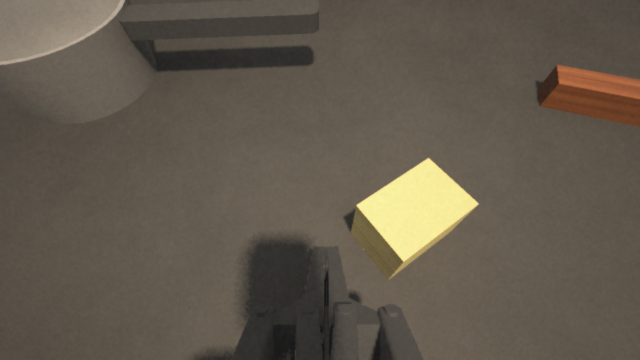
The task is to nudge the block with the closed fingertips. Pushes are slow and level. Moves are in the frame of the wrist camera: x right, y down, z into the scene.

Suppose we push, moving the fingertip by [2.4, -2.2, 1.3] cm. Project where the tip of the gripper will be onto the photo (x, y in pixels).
[368, 218]

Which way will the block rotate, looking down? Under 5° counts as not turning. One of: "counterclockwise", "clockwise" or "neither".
clockwise

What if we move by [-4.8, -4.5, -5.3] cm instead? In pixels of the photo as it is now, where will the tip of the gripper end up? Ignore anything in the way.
[183, 175]

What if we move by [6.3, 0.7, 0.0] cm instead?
[448, 278]
